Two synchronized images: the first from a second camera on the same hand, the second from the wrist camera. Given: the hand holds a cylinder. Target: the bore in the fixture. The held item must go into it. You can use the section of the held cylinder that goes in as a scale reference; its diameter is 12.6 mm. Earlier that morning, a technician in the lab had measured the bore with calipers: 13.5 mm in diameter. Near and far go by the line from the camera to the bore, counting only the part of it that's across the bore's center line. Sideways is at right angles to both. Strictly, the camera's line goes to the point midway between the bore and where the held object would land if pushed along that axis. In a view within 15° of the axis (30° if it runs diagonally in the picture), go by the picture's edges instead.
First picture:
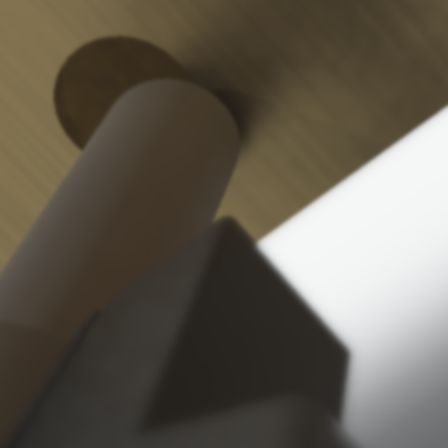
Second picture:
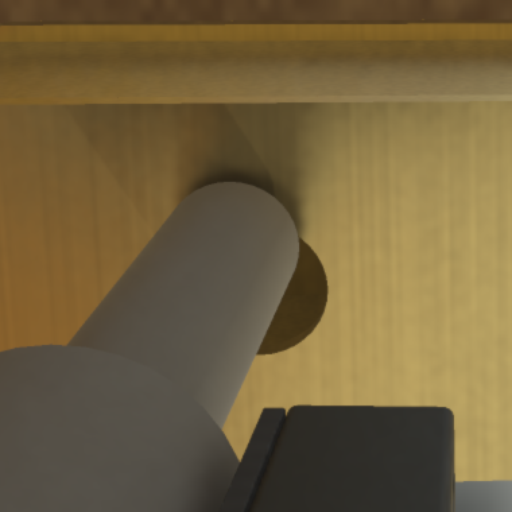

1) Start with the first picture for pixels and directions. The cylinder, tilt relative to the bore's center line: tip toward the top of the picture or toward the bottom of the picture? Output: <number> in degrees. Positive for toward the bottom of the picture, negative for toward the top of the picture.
-0.5
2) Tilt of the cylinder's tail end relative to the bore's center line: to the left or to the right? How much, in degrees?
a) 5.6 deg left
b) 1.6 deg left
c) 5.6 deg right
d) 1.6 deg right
d
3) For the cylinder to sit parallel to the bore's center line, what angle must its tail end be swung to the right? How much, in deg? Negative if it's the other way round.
-1.6
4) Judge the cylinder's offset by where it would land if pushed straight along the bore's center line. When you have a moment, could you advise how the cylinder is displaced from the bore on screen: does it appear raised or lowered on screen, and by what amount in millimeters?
Lowered, 3.0 mm
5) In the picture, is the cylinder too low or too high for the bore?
It's too low in the picture.
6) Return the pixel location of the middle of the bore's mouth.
[125, 103]
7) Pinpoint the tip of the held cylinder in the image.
[172, 141]
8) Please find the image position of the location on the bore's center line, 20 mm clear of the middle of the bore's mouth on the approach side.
[55, 196]
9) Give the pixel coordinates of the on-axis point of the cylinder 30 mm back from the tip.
[81, 310]
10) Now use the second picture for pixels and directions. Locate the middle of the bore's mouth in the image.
[257, 289]
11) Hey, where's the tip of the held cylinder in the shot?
[231, 246]
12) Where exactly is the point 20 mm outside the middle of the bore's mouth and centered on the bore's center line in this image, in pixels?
[216, 383]
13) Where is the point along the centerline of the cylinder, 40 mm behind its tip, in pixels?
[108, 446]
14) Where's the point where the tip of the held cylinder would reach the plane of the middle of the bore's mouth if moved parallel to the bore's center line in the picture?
[235, 238]
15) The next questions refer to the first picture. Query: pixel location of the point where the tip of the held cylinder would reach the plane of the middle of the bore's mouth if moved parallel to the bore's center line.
[177, 133]
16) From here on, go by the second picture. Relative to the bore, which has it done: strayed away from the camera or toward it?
toward
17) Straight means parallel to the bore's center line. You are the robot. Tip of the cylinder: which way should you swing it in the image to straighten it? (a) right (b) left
b
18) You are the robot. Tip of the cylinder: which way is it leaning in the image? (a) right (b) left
a
